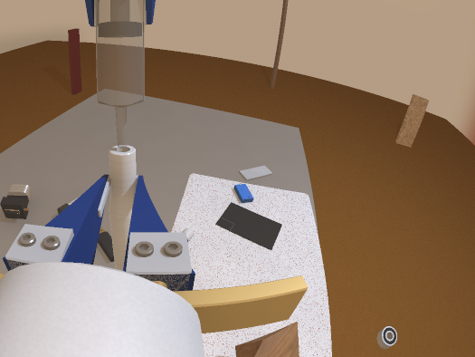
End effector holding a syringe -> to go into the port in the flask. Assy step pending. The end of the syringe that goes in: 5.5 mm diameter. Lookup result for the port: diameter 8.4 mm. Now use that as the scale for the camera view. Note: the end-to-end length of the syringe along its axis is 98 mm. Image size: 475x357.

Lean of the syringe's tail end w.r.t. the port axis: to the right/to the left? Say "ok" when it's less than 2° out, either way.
ok
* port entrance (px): (122, 149)
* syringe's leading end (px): (122, 146)
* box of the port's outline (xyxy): [114, 146, 130, 152]
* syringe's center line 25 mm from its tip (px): (120, 98)
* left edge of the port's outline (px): (114, 149)
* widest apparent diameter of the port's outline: 16 px
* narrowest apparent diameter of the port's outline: 6 px
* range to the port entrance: 13.6 cm
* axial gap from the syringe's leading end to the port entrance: 1 mm
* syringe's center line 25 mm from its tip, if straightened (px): (120, 98)
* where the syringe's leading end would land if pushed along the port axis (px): (122, 149)
